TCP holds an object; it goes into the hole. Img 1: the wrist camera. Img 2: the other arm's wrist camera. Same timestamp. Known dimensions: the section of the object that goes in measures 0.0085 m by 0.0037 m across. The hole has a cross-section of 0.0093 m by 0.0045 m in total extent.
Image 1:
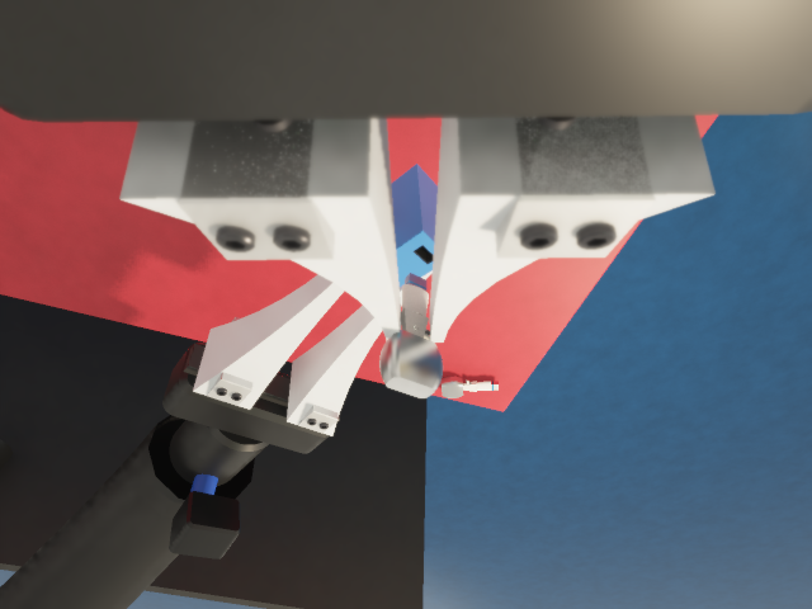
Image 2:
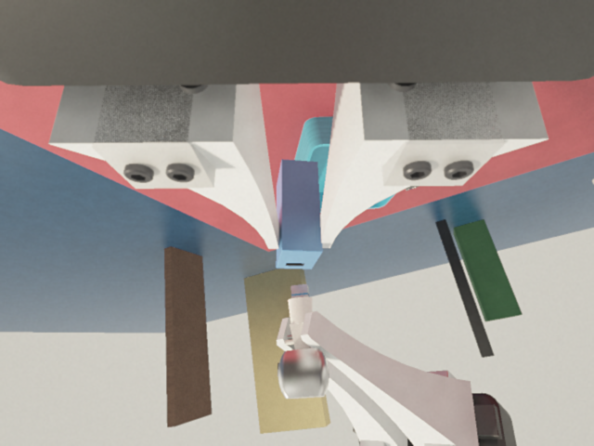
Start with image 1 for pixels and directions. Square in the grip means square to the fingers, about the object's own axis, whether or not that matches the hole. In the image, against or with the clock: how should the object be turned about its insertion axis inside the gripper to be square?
against the clock
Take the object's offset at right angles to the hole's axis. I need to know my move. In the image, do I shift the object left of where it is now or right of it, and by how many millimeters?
Right of it, 5 mm
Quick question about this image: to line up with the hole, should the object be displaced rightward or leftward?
It should be displaced rightward.
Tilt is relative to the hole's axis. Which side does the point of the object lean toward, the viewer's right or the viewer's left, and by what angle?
The viewer's right, 5°
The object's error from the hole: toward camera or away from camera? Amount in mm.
Away from camera, 1 mm.
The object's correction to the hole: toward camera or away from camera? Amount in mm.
Toward camera, 1 mm.
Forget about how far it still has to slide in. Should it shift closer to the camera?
Yes
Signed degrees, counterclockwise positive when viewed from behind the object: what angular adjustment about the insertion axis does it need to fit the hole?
-19
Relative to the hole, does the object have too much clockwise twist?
No.
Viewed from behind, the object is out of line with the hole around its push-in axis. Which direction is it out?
Counterclockwise
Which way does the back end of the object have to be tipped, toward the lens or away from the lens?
Toward the lens
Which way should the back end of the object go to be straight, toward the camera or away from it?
Toward the camera, by 3°.
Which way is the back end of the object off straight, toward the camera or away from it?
Away from the camera, by 3°.
